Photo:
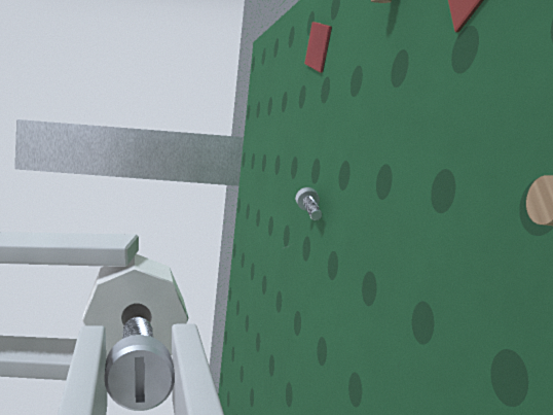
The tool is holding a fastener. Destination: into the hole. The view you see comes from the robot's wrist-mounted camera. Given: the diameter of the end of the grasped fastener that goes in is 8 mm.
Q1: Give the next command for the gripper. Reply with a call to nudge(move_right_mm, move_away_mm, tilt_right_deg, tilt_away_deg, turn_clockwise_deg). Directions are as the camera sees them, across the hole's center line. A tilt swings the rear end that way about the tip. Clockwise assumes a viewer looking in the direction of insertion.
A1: nudge(-0.3, 0.1, -1, 0, 0)

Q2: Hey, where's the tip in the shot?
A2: (137, 330)

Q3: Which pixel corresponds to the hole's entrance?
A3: (136, 317)

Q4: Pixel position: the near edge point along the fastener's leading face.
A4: (137, 317)

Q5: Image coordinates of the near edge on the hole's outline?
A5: (136, 303)

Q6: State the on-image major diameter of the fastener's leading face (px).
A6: 29 px

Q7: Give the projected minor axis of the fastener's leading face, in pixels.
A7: 27 px

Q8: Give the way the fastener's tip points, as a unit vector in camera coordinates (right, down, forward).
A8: [-0.03, -0.18, 0.98]

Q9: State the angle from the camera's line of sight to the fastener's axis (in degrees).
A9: 21 deg

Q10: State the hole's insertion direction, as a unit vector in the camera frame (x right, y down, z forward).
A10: [-0.02, -0.18, 0.98]

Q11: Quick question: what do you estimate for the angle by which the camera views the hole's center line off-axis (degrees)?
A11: 20 deg

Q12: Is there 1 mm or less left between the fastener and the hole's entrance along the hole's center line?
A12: no

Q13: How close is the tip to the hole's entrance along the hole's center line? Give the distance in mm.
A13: 10.3 mm

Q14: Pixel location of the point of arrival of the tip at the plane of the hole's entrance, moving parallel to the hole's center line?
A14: (137, 317)

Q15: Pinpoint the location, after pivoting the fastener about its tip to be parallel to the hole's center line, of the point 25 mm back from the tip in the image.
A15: (138, 372)
